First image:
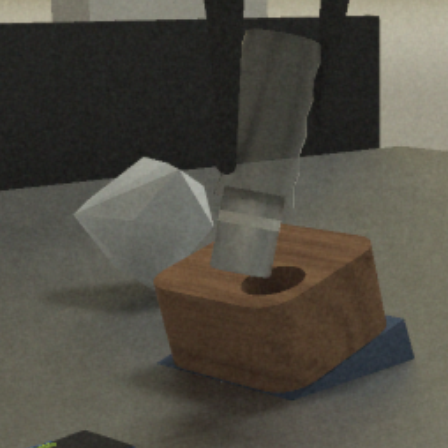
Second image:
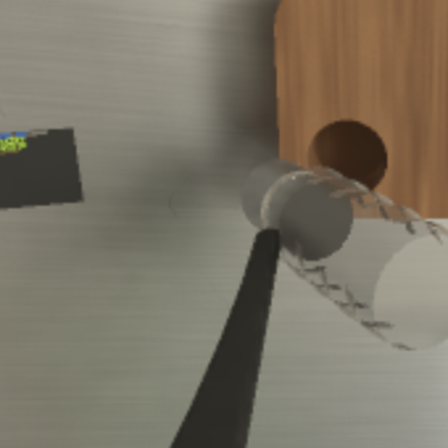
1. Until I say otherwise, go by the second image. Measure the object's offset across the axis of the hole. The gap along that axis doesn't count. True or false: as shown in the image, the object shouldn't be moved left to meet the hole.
True

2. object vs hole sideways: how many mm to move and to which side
18 mm, right

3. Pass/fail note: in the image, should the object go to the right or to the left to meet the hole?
To the right

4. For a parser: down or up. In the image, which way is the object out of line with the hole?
down

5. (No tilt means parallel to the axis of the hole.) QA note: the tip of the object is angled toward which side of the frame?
Left

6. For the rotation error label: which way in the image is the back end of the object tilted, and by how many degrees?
Right, 30.0°
